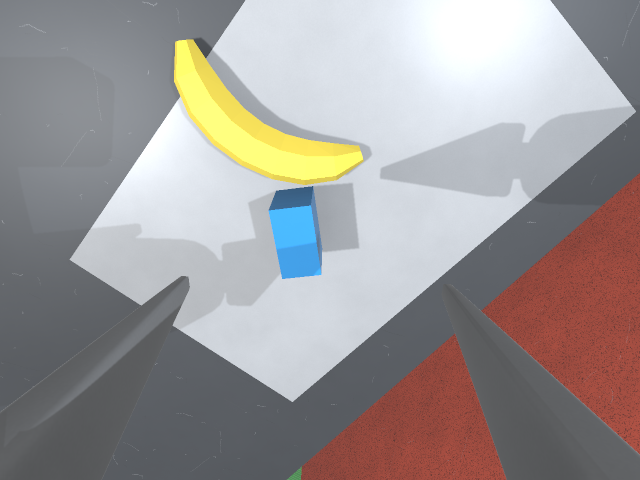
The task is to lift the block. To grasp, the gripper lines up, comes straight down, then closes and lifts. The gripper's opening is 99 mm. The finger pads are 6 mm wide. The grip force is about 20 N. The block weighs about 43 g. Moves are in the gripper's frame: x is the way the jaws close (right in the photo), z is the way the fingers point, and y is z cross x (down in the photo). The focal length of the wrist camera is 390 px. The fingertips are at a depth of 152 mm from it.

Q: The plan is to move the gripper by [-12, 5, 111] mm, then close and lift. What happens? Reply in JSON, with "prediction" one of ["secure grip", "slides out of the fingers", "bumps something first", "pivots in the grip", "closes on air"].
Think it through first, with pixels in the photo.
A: Open fingertips: [226, 198] and [377, 203]
Their height above the table: 16 mm
Way in: clear.
The fingers overlap it by 22 mm from their tips.
Width at the pads: 25 mm
Once gripped, the pads press on it head-on.
Weight: about 43 g
Center of mass: [298, 231], 22 mm horizontally from the middle of where it's gripped
The pads can hold that.
Answer: {"prediction": "secure grip"}

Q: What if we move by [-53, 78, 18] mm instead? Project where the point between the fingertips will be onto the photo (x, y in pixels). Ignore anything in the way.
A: [211, 391]

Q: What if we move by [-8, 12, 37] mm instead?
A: [300, 266]

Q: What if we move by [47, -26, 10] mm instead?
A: [439, 218]
